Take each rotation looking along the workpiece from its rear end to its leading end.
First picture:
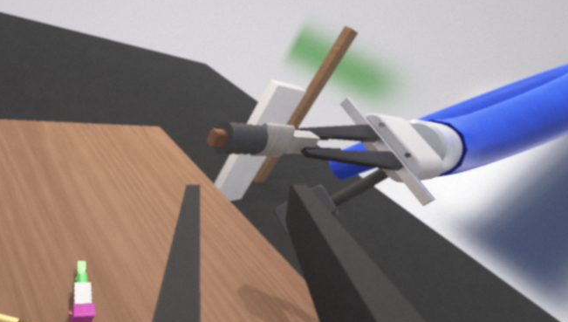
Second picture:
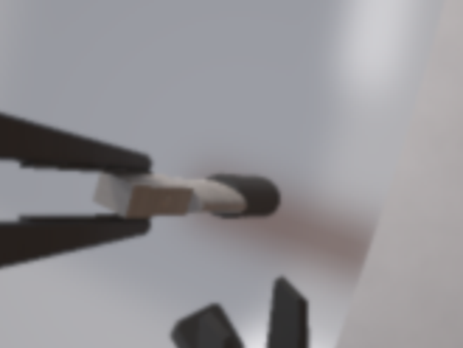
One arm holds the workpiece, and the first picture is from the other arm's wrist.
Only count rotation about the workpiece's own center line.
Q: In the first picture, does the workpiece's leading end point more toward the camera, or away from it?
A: toward
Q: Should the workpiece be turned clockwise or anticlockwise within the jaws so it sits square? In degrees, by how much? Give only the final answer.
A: anticlockwise, 18°
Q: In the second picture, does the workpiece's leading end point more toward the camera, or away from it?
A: away
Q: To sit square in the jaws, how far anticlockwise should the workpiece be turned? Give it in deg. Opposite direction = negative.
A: 18
